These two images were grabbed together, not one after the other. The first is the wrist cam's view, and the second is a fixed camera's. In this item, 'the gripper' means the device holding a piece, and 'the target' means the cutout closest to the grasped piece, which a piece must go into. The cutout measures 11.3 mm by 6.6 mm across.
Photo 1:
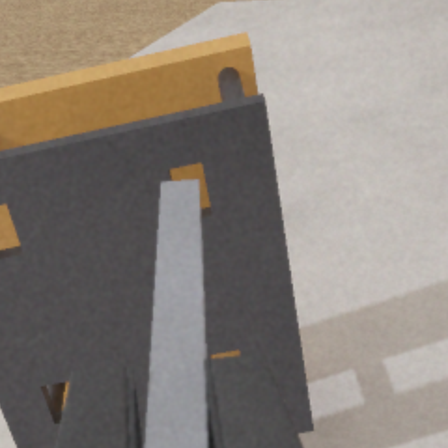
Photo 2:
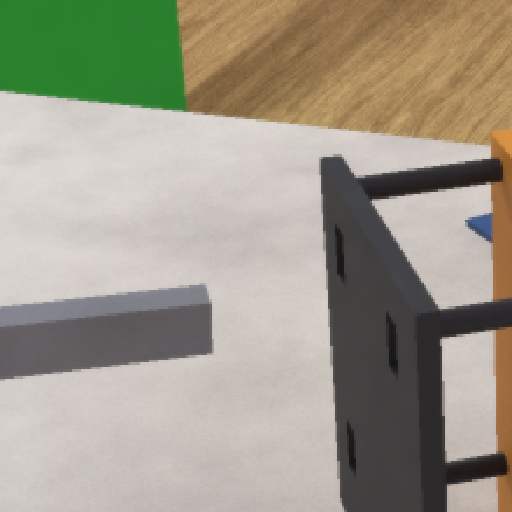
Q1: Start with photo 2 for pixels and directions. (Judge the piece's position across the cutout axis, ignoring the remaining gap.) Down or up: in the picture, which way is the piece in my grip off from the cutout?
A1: up

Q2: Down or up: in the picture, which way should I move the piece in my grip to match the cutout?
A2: down

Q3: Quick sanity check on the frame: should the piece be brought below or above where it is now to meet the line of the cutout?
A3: Below

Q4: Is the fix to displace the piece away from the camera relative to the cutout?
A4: Yes

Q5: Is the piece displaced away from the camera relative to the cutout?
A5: No

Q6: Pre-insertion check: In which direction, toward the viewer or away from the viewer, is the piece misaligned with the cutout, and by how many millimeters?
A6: Toward the viewer, 5 mm

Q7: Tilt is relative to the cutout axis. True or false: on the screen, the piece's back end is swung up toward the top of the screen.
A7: True

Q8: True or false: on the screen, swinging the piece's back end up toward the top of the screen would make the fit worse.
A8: True

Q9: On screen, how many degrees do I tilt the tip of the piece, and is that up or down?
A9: 2°, up
